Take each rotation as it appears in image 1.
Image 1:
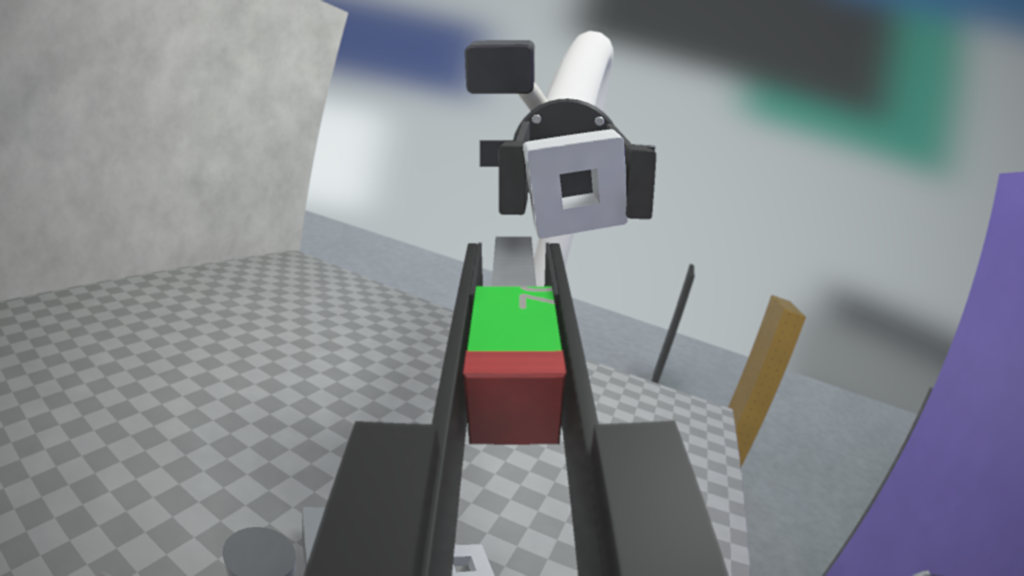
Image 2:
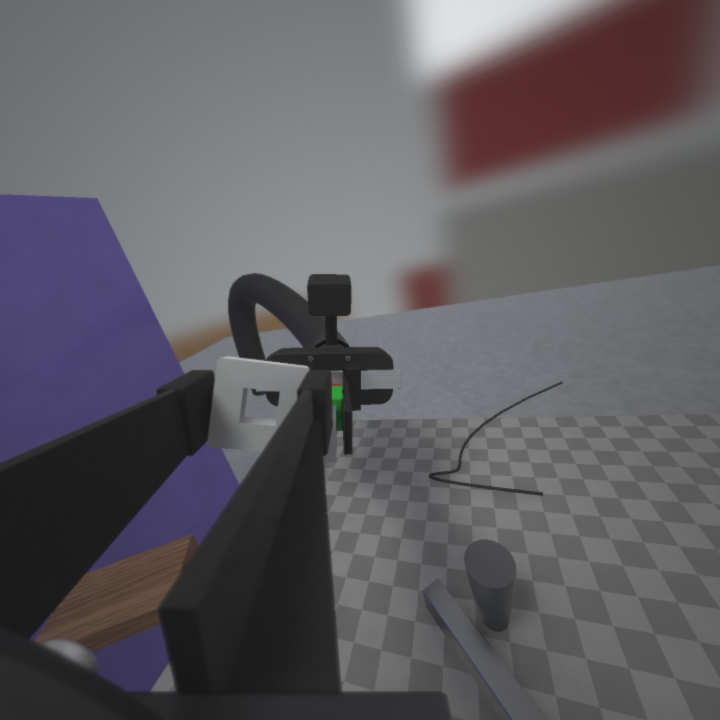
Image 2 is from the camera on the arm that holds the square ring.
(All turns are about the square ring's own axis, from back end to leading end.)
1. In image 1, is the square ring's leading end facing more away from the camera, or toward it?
toward
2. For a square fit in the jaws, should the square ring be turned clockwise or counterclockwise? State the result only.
clockwise
